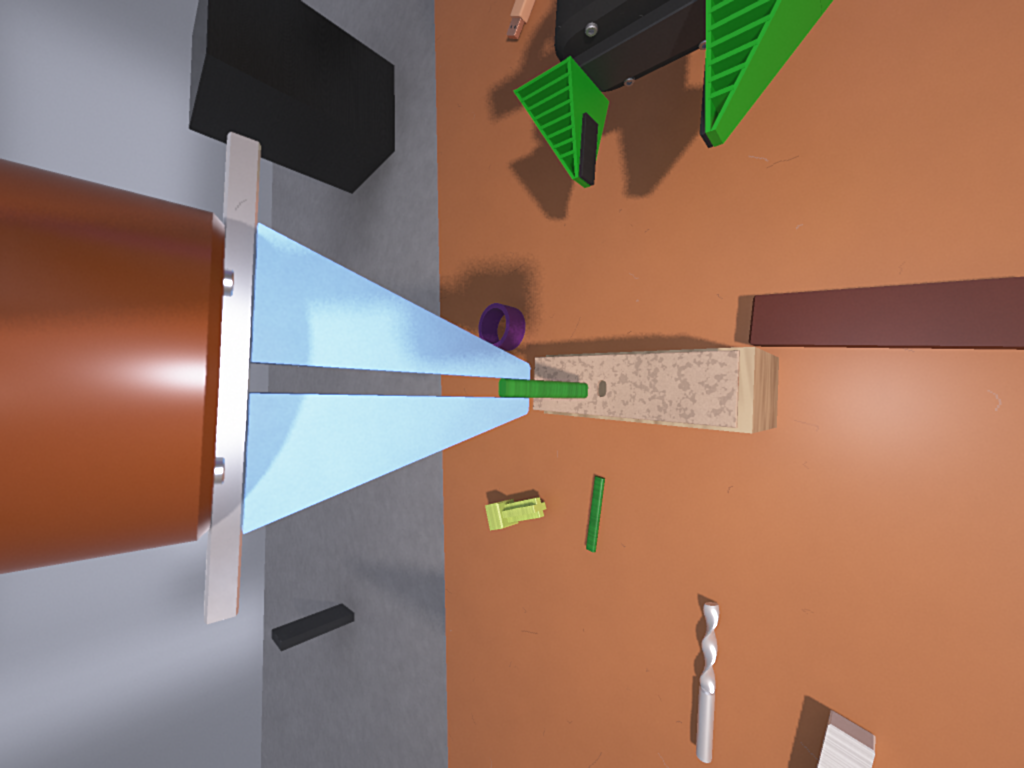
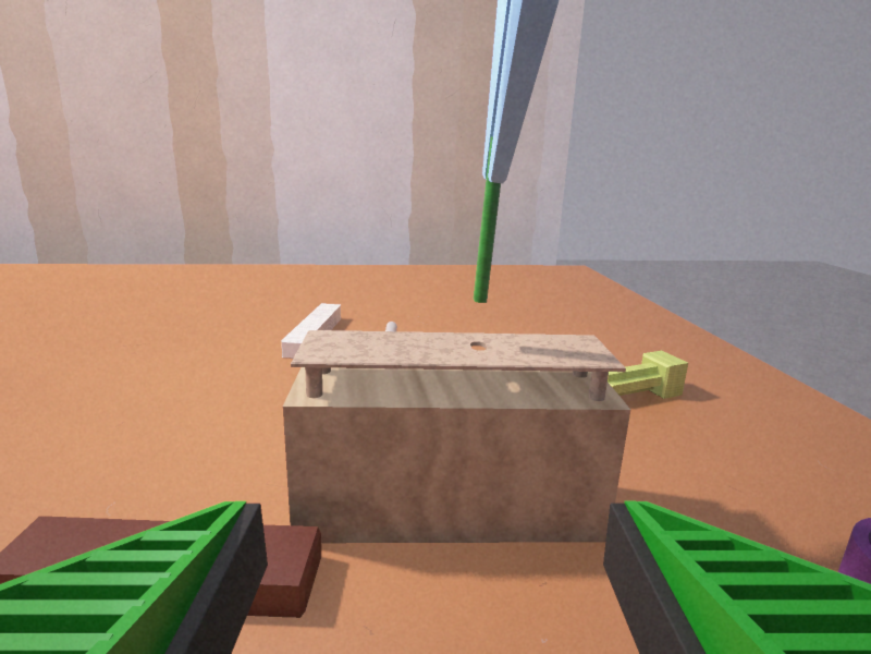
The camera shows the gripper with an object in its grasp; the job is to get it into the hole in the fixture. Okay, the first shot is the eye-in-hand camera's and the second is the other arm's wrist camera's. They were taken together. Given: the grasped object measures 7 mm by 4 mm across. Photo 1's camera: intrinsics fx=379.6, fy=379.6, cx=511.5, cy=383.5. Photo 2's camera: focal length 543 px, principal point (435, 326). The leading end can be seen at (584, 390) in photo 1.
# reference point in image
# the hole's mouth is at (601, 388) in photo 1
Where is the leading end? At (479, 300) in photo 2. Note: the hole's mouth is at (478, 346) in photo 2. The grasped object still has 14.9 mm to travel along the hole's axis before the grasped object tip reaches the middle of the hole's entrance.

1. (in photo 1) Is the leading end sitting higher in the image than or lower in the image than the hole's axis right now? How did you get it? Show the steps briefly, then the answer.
Leading end at (584, 390), hole at (601, 388)
Gap along the axis ≈ 14.9 mm
Pushed straight in, it lands at (602, 391)
Its miss has a component of 2.6 px down in the image
Scale that way ≈ 2.14 px/mm
Offset = 2.6 / 2.14 = 1.2 mm
Answer: lower

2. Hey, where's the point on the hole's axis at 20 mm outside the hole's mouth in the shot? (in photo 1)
(577, 387)

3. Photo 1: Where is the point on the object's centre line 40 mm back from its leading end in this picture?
(518, 388)

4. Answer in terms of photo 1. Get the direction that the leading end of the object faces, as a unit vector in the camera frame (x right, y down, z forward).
[0.73, 0.03, 0.68]

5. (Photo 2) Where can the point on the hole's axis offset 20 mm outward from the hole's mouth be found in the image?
(482, 285)

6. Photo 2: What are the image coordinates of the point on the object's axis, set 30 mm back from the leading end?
(491, 202)

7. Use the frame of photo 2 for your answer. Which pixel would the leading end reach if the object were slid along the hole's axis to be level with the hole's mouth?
(477, 344)
